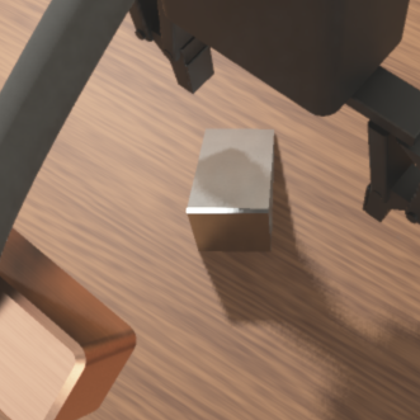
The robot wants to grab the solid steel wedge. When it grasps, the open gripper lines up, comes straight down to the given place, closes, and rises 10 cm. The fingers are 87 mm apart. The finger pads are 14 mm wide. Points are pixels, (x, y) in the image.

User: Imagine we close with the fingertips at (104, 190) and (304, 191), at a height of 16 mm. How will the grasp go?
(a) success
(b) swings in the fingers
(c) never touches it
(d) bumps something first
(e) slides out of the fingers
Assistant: a
